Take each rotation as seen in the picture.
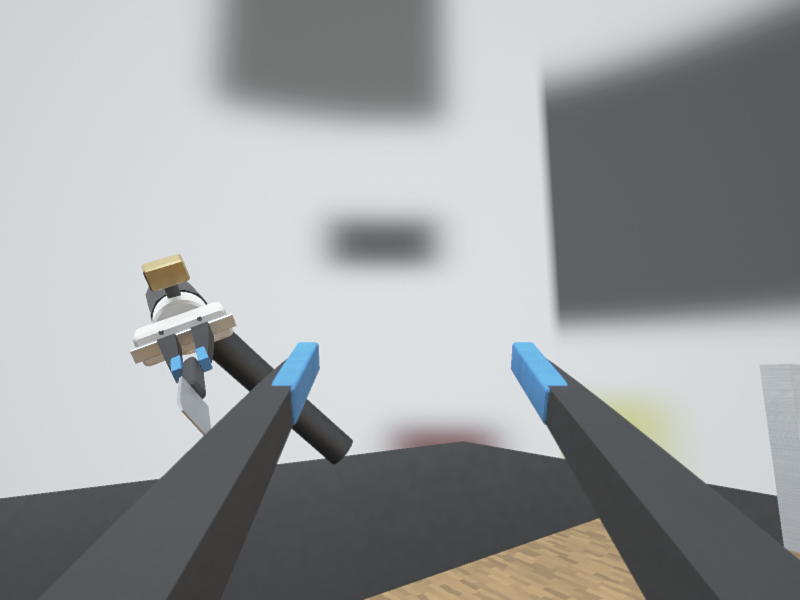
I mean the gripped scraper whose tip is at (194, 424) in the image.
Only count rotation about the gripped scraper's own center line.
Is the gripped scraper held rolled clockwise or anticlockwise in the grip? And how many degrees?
16° anticlockwise
